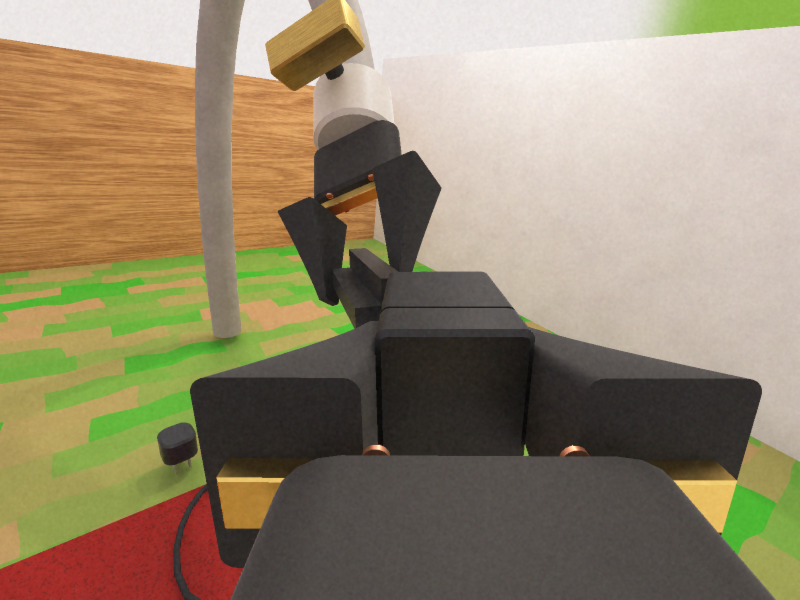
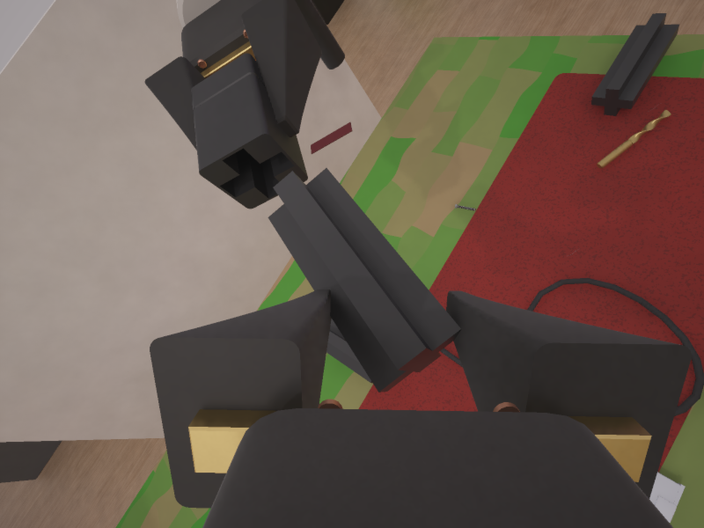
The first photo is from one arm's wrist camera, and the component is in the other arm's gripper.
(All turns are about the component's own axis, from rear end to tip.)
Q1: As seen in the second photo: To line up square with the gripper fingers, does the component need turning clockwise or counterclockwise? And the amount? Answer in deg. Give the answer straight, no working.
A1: Clockwise, 23.6 degrees

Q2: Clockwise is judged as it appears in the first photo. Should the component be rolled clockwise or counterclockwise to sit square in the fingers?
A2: Counterclockwise
